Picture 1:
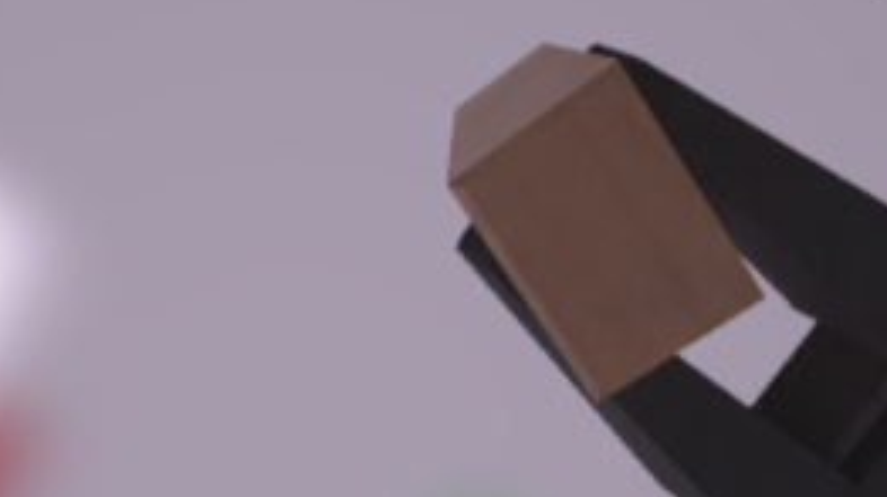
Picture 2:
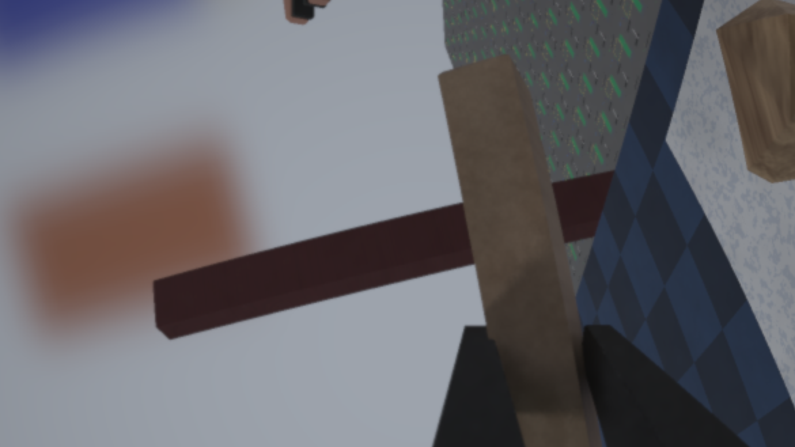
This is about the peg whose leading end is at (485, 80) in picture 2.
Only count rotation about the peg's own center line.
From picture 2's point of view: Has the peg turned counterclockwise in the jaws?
Yes
